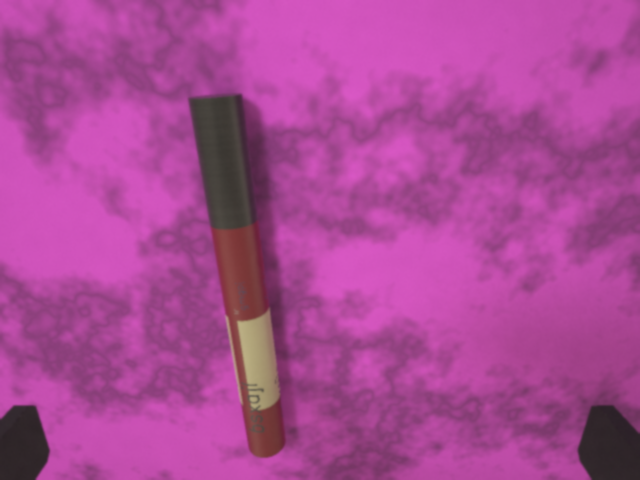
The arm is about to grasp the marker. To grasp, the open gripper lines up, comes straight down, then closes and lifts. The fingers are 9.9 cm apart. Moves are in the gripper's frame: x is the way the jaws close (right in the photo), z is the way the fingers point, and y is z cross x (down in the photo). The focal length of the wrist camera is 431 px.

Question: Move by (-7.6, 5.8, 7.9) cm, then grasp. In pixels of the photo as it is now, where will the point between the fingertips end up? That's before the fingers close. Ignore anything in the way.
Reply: (126, 383)

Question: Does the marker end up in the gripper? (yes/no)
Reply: no
